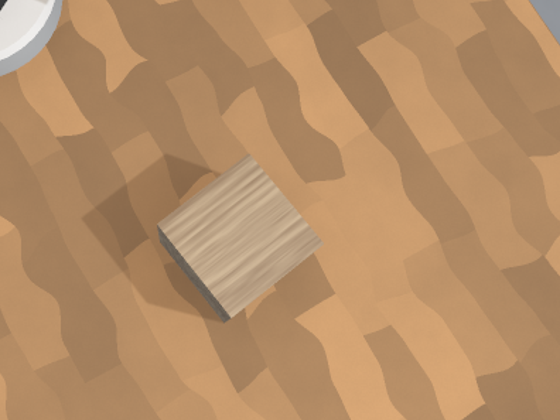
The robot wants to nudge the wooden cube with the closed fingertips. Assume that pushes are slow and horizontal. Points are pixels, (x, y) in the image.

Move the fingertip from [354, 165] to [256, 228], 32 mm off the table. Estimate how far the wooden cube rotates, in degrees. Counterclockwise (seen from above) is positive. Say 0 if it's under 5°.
0
